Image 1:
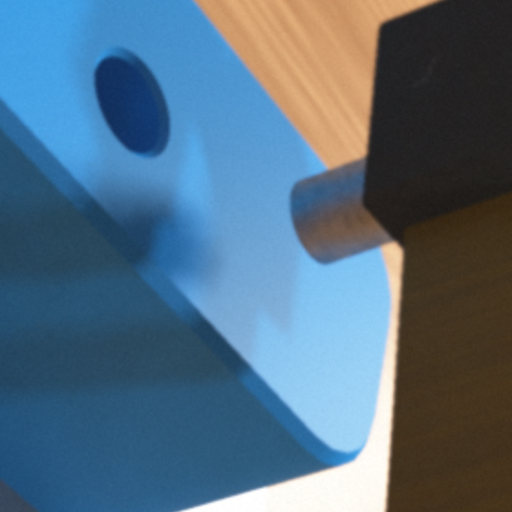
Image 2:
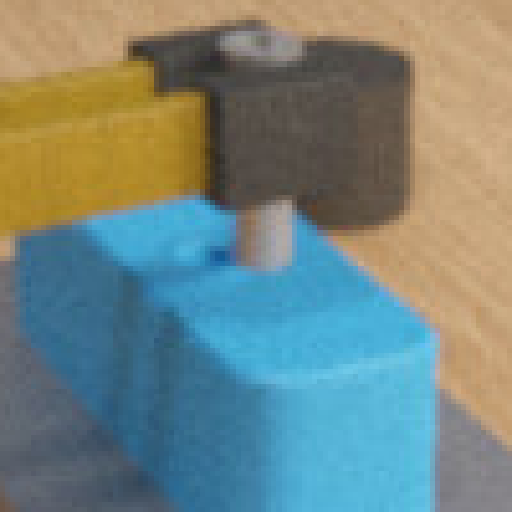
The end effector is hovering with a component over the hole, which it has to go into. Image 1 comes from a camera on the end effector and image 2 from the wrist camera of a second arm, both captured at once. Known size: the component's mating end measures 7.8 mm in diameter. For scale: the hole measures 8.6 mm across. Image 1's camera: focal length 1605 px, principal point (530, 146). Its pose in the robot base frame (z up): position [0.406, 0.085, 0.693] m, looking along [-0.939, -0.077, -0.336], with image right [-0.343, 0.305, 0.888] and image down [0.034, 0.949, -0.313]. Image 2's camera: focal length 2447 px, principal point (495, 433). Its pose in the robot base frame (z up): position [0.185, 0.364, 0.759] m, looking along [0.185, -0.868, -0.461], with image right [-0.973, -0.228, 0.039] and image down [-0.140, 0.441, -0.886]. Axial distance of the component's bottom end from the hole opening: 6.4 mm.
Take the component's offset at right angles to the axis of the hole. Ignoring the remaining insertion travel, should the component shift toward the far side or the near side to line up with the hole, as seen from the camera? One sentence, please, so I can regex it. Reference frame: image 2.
It should shift toward the far side.

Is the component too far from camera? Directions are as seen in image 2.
No

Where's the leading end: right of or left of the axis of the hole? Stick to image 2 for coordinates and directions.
Right

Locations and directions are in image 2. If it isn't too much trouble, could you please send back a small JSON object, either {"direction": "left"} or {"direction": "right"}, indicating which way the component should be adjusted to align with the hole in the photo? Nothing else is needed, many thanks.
{"direction": "left"}

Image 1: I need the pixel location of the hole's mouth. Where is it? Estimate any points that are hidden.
(133, 102)

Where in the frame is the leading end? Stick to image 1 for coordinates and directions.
(314, 222)

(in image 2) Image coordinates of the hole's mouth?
(209, 254)

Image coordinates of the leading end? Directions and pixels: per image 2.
(262, 259)

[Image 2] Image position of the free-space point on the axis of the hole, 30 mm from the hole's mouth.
(206, 50)

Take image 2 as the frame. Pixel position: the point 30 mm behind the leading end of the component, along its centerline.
(261, 45)

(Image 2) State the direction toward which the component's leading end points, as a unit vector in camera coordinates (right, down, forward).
[-0.04, 0.89, 0.46]

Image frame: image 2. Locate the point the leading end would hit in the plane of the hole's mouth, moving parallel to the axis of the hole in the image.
(262, 302)

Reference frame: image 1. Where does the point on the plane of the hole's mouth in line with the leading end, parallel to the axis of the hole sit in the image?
(254, 243)
